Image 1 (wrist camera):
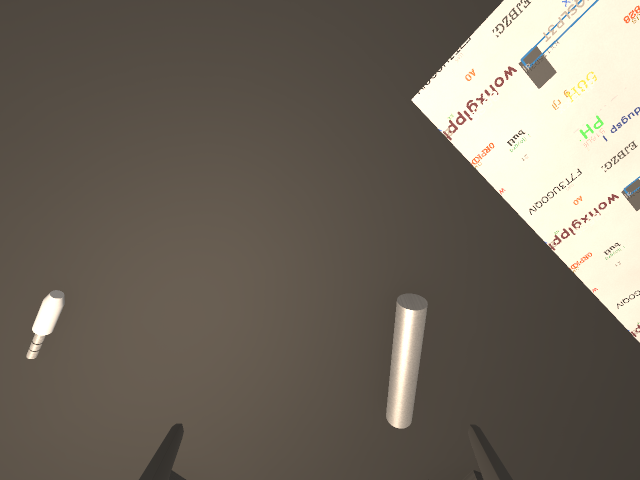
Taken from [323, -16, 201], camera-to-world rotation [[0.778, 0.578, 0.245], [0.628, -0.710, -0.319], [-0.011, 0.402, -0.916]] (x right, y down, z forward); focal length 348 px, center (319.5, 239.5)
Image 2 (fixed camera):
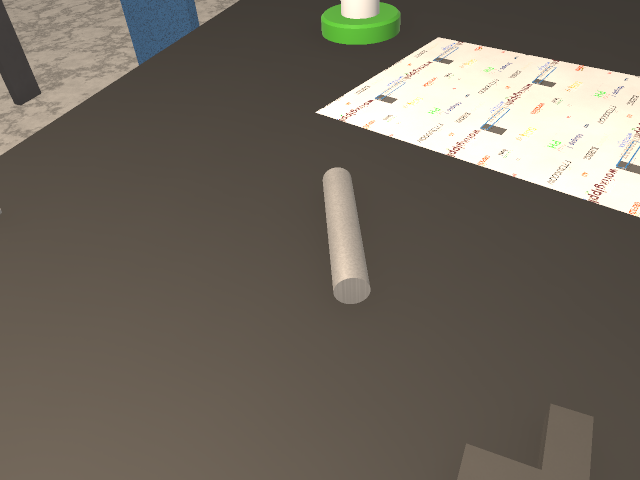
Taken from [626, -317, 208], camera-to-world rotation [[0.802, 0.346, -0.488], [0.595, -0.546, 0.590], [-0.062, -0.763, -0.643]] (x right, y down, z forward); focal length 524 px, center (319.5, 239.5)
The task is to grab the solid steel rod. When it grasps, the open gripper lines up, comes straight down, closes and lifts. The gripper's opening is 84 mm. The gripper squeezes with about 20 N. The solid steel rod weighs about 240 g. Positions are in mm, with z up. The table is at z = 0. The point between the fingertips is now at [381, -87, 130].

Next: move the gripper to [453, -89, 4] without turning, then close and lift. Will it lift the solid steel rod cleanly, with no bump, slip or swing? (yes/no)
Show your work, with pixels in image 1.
Open fingertips: [343, 311] and [467, 311]
Their height above the table: 4 mm
Way in: clear.
The fingers overlap it by 15 mm from their tips.
Width at the pads: 18 mm
Once gripped, the pads press on it head-on.
Weight: about 240 g
Center of mass: [404, 364], 41 mm horizontally from the middle of where it's gripped
The pads can hold that.
Answer: yes

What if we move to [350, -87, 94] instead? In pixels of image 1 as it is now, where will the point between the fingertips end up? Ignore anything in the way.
[258, 302]

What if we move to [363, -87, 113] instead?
[283, 358]

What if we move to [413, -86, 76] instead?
[379, 353]
